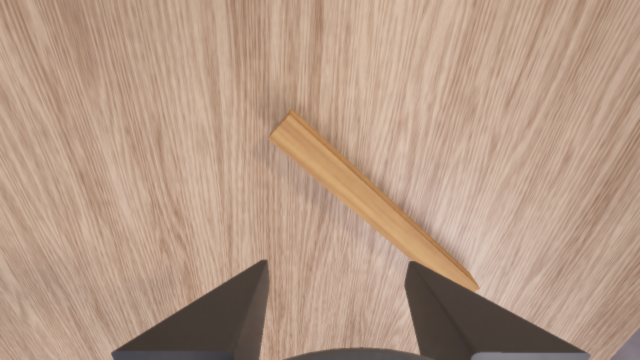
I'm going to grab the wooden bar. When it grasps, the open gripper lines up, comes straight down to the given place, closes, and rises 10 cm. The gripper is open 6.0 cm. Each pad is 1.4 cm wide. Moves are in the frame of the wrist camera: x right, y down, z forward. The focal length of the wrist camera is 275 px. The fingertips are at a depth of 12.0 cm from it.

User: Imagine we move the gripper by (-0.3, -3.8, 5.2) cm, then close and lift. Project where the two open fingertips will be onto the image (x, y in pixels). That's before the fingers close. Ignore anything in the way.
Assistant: (280, 181) and (376, 183)

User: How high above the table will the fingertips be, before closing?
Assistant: 2.3 cm

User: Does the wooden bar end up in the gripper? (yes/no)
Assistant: no
